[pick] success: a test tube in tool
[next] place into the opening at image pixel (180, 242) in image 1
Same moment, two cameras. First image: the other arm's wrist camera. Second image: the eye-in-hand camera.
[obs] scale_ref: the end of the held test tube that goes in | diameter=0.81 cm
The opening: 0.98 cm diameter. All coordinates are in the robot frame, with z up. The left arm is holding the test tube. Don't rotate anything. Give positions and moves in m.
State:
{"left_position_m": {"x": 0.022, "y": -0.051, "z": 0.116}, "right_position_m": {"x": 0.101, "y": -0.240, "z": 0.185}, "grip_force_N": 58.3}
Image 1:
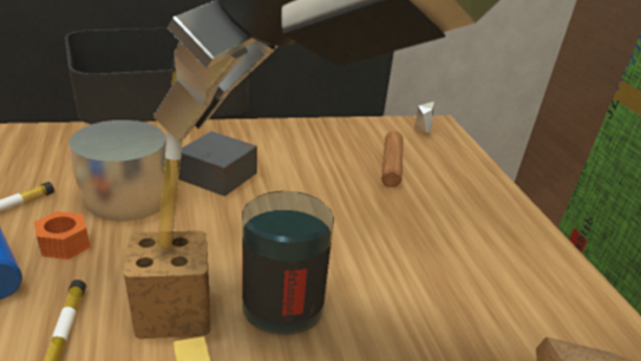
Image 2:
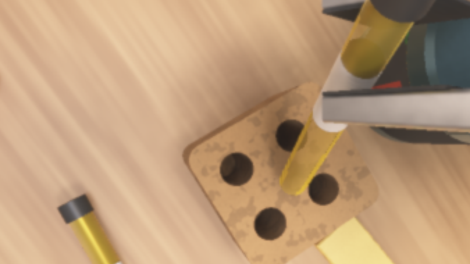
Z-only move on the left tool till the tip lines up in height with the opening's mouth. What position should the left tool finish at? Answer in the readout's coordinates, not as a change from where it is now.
{"x": 0.022, "y": -0.051, "z": 0.110}
